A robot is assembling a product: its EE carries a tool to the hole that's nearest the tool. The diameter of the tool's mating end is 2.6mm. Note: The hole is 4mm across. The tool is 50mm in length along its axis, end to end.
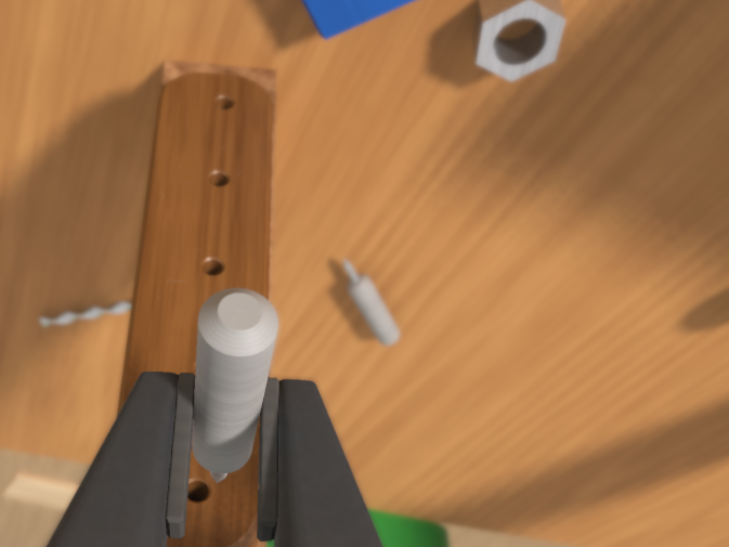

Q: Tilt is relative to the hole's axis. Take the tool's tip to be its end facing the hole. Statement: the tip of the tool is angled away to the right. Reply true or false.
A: false
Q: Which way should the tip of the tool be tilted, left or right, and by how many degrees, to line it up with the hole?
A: Right, 2 degrees
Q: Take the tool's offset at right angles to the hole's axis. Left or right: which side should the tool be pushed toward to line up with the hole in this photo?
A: left
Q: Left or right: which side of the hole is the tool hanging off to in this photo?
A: right
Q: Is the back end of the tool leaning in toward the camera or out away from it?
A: toward
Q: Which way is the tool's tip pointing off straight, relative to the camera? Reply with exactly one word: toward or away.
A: away
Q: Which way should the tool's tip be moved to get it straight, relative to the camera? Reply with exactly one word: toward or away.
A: toward
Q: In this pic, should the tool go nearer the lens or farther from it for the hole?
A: Farther
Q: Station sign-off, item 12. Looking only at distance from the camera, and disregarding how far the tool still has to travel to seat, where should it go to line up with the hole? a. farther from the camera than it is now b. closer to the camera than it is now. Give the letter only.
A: a
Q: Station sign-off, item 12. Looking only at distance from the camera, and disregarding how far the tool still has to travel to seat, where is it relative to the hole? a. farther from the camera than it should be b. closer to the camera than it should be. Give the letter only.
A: b
